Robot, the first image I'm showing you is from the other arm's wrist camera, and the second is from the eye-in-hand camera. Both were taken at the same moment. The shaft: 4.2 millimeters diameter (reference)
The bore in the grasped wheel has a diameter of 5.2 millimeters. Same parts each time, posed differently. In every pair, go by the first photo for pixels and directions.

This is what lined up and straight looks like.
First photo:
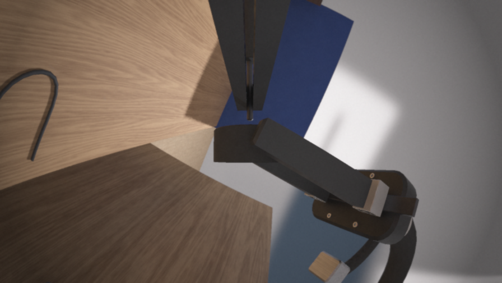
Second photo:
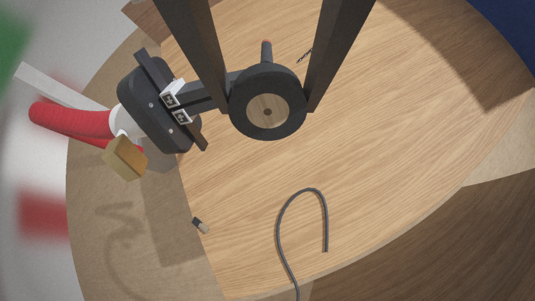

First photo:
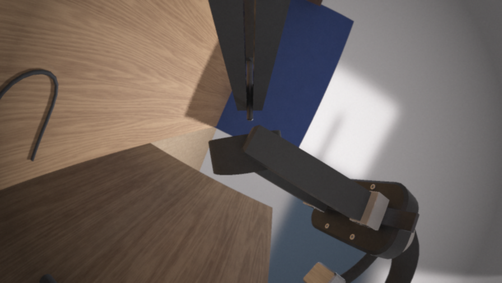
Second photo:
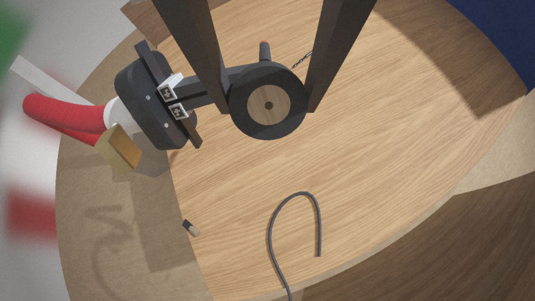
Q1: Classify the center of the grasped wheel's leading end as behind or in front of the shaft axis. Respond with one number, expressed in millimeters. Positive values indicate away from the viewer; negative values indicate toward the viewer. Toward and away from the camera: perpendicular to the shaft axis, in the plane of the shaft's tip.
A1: -1.2
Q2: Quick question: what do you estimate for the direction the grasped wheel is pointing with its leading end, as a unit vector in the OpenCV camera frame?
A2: [-0.15, -0.99, -0.02]

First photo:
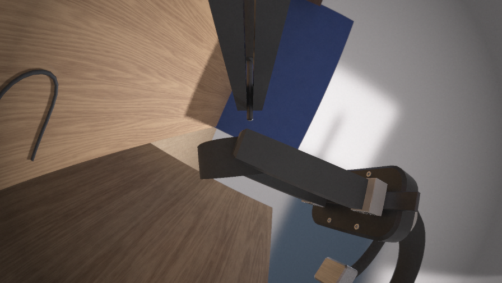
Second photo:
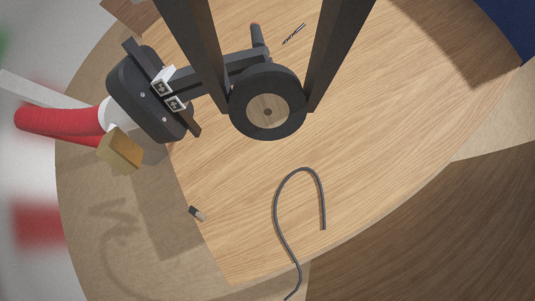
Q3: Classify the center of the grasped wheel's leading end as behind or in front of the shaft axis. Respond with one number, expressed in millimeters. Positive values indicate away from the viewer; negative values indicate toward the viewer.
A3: -1.8
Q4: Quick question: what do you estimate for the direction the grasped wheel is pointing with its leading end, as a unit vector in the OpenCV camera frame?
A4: [-0.11, -0.98, 0.15]

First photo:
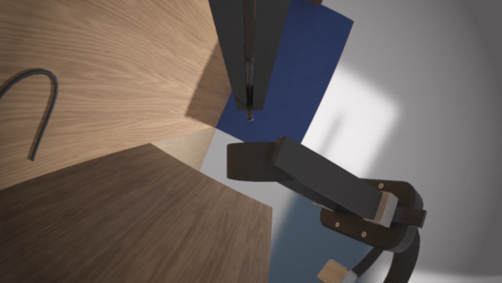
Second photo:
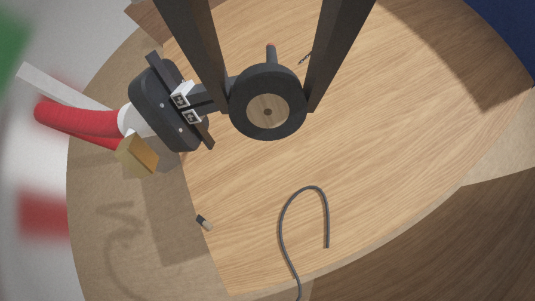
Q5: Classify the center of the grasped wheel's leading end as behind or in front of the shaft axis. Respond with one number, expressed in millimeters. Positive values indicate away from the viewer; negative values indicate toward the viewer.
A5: -2.6
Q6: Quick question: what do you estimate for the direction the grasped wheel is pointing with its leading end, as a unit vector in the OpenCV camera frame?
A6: [0.00, -1.00, 0.08]

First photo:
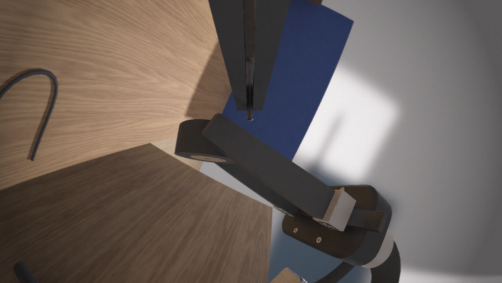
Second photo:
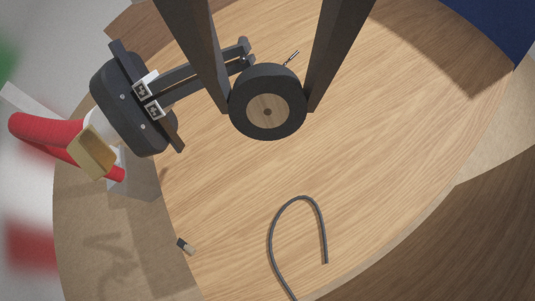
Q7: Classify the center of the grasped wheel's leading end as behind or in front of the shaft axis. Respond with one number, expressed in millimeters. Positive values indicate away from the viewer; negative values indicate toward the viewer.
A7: 9.8
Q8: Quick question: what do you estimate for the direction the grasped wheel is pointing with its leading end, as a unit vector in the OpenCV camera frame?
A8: [0.09, -0.97, 0.22]

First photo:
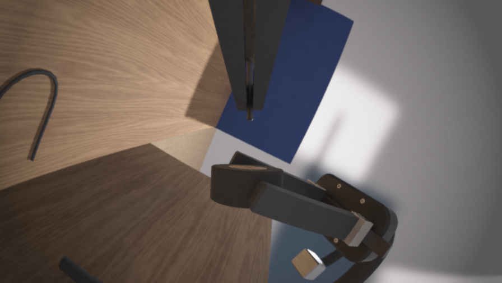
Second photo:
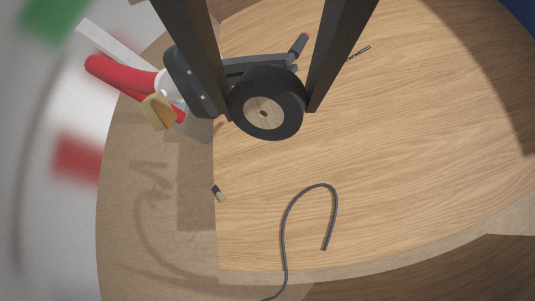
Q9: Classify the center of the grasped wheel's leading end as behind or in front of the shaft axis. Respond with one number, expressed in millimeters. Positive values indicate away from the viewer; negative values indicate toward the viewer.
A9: 0.6
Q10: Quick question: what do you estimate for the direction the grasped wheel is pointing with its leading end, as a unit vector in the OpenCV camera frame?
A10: [0.06, -1.00, 0.05]
